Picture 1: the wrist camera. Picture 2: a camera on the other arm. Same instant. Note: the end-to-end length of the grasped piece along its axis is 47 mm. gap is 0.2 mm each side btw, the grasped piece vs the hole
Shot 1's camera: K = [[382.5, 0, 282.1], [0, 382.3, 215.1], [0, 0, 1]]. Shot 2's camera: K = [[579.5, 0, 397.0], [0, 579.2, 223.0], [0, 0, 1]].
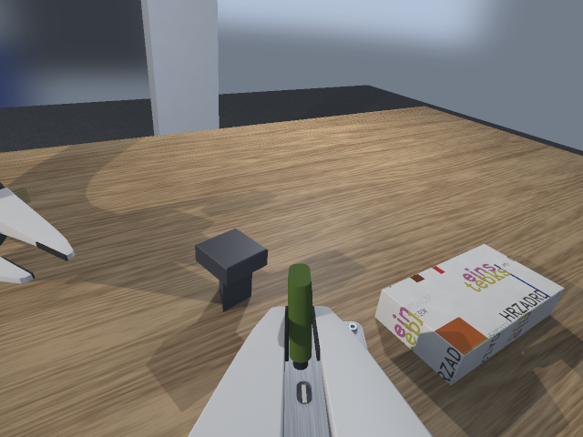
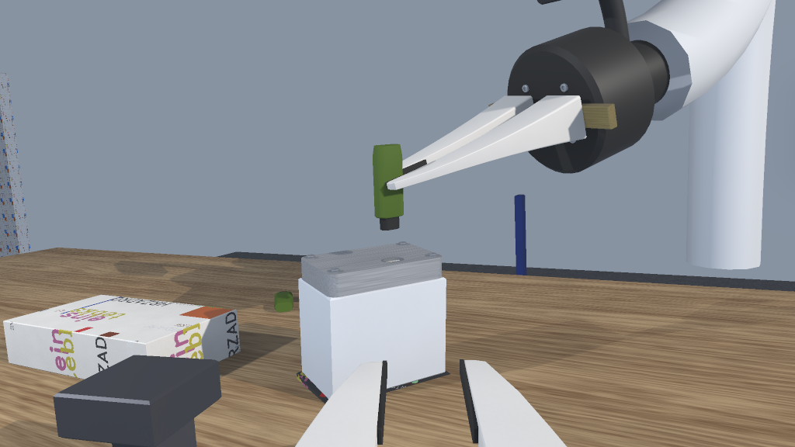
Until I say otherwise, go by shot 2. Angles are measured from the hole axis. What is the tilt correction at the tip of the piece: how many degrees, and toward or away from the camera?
2° toward the camera
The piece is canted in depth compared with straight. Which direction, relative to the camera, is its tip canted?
Away from the camera
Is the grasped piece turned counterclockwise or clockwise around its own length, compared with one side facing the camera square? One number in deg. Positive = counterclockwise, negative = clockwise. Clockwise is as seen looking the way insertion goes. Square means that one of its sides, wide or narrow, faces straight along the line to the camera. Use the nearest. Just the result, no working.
28
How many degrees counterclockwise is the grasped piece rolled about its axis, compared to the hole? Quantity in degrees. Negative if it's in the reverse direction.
-1
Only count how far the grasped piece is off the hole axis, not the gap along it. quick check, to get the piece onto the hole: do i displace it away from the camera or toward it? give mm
away from the camera, 3 mm
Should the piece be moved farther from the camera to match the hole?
Yes
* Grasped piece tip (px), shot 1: (300, 359)
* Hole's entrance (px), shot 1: (304, 392)
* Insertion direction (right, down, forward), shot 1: [0.01, 0.87, 0.50]
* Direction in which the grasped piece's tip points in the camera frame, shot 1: [0.03, 0.88, 0.47]
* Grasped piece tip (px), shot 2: (389, 228)
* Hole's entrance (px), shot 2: (392, 259)
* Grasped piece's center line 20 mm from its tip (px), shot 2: (388, 193)
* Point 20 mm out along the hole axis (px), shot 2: (392, 225)
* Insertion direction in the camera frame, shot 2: [0.01, 0.98, 0.20]
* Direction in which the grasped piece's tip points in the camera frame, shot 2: [0.03, 0.97, 0.23]
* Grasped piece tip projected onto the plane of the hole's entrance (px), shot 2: (390, 261)
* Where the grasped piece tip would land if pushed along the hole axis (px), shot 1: (299, 387)
